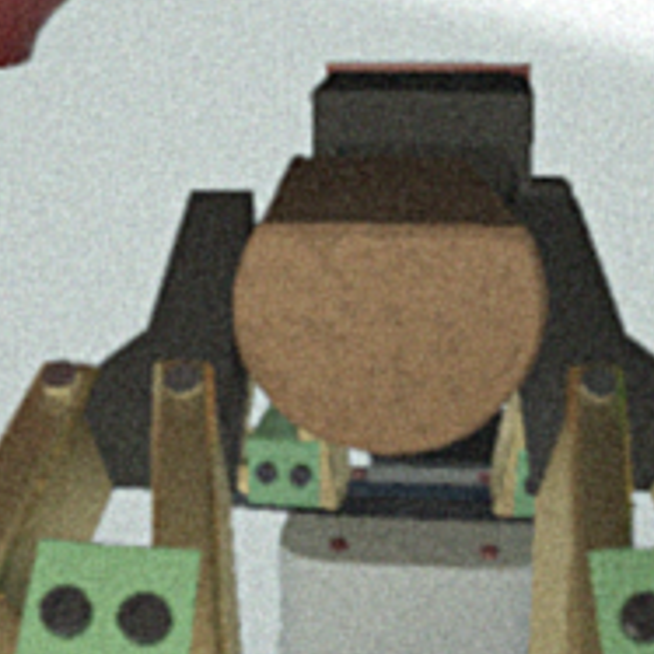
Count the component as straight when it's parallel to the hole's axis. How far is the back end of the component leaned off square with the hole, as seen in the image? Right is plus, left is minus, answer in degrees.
5.5°
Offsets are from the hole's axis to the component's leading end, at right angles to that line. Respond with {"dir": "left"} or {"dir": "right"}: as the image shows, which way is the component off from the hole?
{"dir": "left"}
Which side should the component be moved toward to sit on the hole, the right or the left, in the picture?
right
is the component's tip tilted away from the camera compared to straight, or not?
yes
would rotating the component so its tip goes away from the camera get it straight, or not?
no
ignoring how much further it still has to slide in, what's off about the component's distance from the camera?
it's too far
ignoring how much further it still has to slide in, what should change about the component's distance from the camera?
make it closer
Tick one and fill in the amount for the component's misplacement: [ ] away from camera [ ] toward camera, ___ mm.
Away from camera, 1.7 mm
